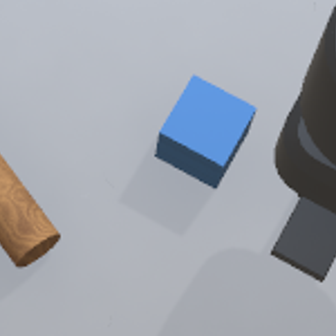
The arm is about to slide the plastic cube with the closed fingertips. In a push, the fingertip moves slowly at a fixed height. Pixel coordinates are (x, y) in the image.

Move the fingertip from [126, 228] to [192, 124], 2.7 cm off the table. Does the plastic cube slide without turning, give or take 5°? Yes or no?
No
